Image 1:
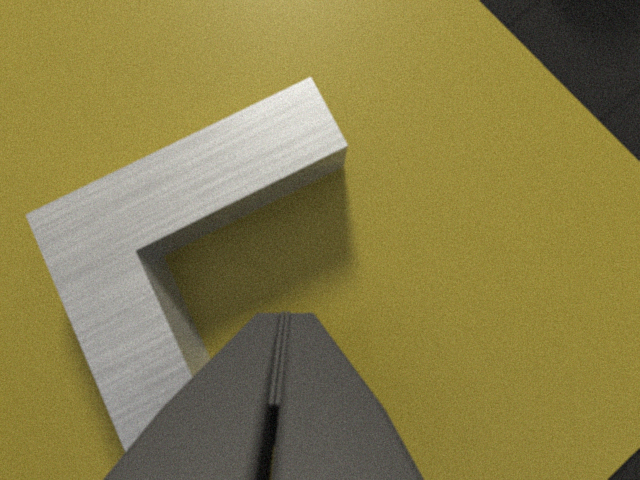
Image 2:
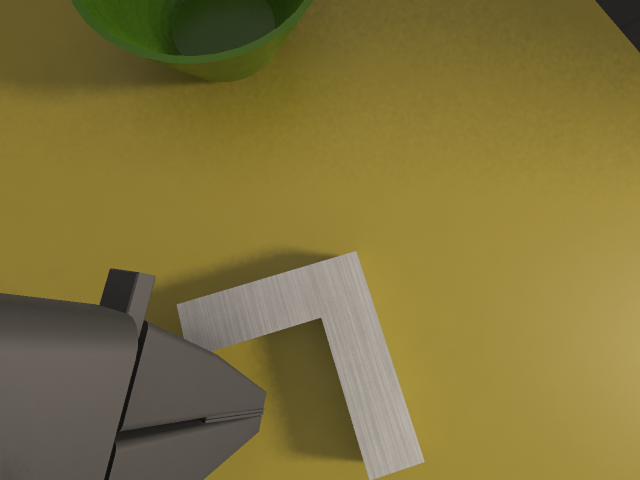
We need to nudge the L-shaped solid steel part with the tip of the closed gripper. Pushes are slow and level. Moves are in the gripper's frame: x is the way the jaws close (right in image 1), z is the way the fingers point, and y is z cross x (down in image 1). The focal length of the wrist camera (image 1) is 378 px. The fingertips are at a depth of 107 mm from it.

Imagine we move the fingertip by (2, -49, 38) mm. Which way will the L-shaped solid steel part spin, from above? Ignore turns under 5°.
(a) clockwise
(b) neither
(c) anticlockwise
c
